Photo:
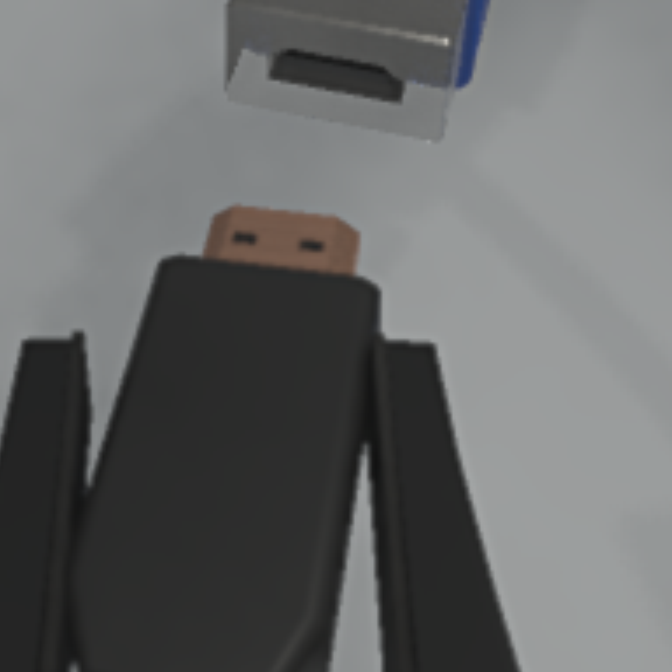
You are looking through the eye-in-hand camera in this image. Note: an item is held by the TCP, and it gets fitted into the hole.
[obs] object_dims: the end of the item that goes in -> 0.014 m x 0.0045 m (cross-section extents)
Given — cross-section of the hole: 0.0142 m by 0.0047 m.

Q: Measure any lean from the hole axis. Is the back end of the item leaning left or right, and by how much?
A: Right, 4°
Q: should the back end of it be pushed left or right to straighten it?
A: left
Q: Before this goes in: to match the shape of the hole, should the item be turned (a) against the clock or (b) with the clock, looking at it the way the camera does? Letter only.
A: b
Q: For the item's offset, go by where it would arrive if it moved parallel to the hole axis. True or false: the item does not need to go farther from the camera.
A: True
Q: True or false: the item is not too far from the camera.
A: False
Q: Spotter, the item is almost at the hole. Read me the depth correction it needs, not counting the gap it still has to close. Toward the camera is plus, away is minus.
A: +1.6 mm
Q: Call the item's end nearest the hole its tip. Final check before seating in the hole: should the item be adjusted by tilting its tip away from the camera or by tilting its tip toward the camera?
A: It should be adjusted by tilting its tip 2° toward the camera.
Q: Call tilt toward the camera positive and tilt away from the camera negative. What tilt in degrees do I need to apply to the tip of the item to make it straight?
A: +2°
